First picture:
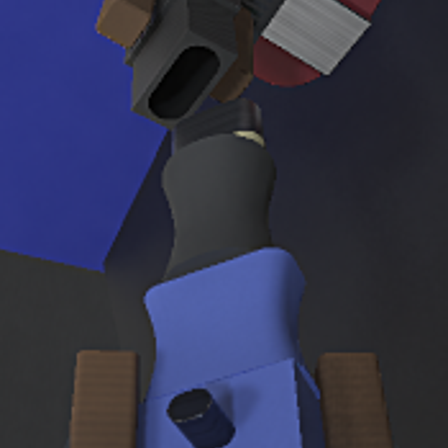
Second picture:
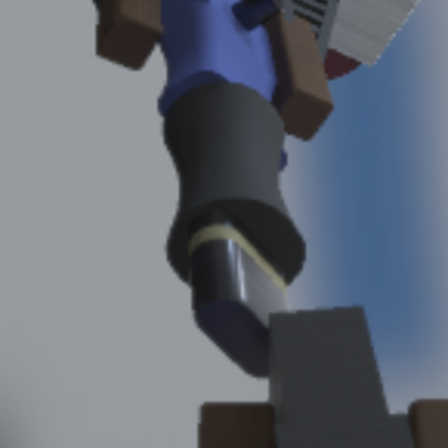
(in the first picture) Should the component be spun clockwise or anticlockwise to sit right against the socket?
anticlockwise
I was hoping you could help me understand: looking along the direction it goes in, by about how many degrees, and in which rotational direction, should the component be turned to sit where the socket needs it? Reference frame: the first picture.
32° counterclockwise
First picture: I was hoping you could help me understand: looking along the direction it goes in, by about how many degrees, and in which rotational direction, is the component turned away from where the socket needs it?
32° clockwise
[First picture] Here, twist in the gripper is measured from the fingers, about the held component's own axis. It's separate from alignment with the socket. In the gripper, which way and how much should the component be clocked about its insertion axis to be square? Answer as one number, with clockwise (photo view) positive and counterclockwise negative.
27°
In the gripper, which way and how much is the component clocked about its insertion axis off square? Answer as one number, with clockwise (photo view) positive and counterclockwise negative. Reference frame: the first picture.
-27°
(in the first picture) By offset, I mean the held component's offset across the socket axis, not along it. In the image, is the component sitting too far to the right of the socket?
Yes
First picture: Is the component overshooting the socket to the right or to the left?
right
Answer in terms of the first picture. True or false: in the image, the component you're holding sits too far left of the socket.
False
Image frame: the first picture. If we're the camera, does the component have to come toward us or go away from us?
toward us
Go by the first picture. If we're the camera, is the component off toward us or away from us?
away from us
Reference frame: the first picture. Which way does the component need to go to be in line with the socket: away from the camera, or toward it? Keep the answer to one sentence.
It needs to go toward the camera.
